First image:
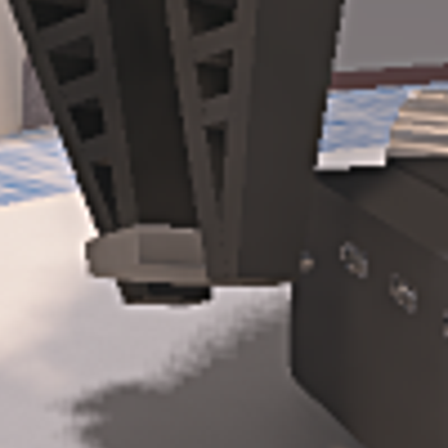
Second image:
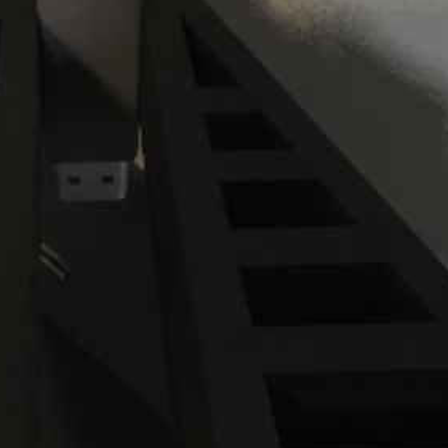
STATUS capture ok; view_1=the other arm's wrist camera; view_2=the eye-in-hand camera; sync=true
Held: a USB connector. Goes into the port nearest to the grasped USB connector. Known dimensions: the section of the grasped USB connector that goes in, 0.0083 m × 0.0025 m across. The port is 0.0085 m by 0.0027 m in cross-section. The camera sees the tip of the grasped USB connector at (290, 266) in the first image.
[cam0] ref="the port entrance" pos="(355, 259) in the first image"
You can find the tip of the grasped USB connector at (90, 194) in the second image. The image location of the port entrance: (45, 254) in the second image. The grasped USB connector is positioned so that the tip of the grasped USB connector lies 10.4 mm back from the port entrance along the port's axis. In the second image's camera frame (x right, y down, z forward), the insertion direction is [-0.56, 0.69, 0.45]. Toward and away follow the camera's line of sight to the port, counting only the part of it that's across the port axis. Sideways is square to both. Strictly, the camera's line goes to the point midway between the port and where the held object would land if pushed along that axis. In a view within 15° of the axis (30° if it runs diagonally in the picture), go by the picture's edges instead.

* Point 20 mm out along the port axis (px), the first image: (225, 270)
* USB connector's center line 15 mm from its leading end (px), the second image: (90, 89)
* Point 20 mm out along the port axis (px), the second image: (145, 143)
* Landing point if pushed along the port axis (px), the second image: (40, 250)
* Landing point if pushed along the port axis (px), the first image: (357, 260)
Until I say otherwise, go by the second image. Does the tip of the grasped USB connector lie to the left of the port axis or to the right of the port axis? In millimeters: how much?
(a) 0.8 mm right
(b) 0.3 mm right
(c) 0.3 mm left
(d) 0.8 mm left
d
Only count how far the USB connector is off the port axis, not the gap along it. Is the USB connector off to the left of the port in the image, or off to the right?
It's off to the left.
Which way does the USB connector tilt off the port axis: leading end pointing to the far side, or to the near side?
Far side
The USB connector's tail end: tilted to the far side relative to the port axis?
No
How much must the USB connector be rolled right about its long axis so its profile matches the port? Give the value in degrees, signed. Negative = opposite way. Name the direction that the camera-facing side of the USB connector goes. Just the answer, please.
-25
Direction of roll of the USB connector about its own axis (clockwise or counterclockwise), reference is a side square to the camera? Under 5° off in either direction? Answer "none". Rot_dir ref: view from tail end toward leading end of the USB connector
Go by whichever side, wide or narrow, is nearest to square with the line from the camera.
none
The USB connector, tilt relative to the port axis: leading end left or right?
Right
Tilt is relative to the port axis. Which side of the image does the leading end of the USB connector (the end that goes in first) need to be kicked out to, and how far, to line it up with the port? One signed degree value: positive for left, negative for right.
29°
